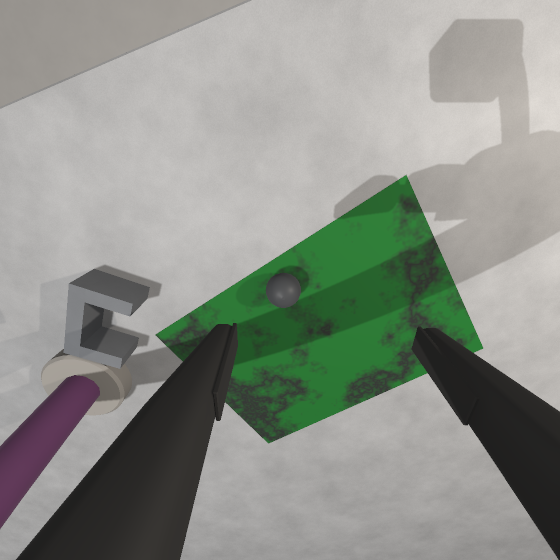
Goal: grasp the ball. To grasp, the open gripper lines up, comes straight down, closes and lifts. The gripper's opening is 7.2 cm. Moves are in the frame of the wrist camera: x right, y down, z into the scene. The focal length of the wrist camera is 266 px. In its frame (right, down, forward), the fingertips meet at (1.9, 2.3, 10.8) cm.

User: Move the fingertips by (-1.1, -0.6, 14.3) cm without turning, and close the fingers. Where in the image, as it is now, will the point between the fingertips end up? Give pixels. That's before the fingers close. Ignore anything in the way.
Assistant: (287, 297)

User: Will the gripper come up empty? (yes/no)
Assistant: no

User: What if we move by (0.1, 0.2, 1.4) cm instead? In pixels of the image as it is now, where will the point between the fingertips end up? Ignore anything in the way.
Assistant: (321, 333)

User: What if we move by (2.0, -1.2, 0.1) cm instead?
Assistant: (375, 307)

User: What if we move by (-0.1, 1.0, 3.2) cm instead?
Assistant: (313, 342)

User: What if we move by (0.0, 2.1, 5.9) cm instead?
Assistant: (309, 349)
